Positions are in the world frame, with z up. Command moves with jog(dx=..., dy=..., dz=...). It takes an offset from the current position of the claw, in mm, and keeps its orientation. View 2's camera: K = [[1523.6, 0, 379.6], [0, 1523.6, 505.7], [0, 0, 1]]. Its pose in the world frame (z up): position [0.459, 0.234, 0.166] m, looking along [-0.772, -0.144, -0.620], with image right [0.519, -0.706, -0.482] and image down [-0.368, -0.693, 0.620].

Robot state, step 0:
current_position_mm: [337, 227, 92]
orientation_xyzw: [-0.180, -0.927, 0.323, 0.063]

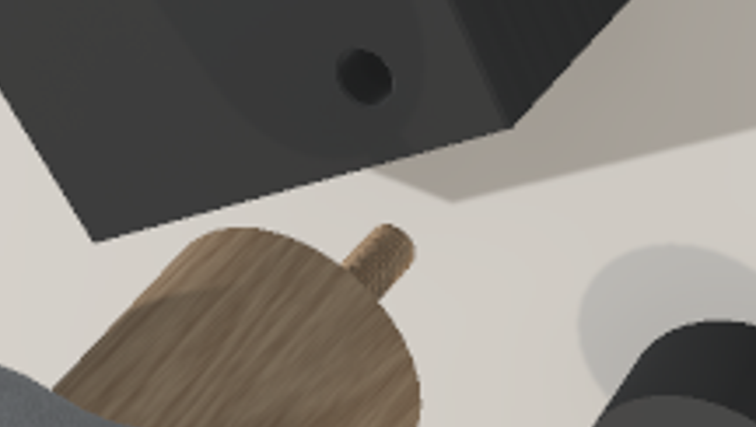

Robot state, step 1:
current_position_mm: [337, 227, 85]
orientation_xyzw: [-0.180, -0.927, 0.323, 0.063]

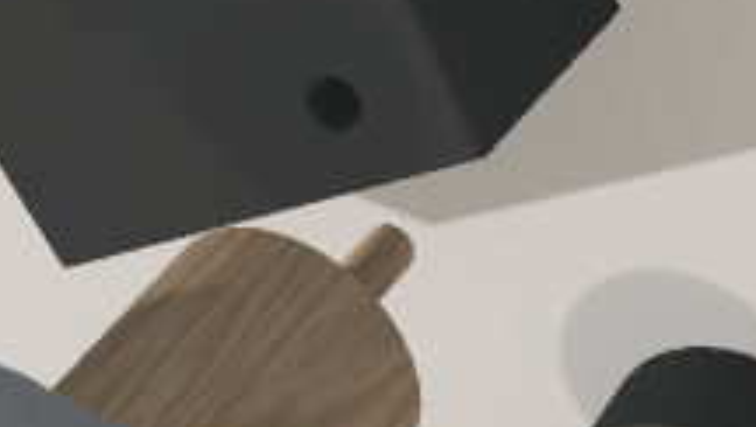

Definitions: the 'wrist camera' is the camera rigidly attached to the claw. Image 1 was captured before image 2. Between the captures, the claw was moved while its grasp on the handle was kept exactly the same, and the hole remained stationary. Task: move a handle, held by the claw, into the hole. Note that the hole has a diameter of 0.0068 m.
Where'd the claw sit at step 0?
[337, 227, 92]

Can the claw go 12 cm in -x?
jog(dx=-120, dy=0, dz=0)
